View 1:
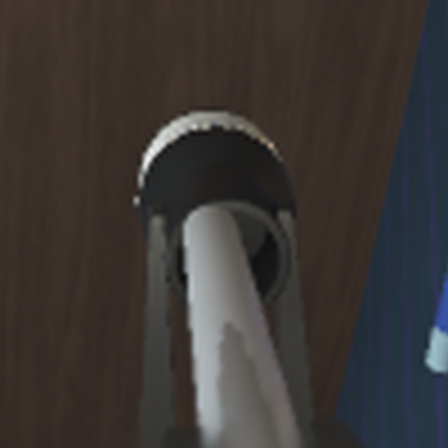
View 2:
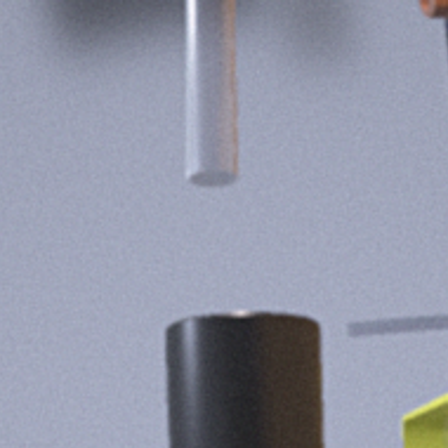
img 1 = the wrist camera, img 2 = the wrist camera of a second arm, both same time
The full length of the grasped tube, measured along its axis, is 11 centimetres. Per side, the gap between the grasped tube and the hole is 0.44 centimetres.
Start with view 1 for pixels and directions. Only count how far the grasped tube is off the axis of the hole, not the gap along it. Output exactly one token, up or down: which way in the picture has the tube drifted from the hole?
up
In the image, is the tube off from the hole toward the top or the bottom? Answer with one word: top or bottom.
top
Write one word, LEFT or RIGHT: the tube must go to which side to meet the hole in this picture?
RIGHT
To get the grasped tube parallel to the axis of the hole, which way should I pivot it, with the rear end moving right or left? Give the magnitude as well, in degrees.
0.2° left
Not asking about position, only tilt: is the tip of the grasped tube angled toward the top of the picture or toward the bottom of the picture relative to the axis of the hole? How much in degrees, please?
0.1° down
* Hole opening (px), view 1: (228, 261)
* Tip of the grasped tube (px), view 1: (210, 231)
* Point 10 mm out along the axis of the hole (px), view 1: (231, 274)
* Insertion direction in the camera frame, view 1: [-0.07, -0.34, 0.94]
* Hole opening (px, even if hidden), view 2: (242, 325)
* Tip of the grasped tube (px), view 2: (213, 178)
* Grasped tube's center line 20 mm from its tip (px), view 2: (211, 63)
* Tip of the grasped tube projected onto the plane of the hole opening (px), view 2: (217, 336)
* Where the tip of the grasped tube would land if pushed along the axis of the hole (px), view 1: (205, 203)
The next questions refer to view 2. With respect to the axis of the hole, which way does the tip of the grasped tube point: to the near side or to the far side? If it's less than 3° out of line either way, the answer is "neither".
neither
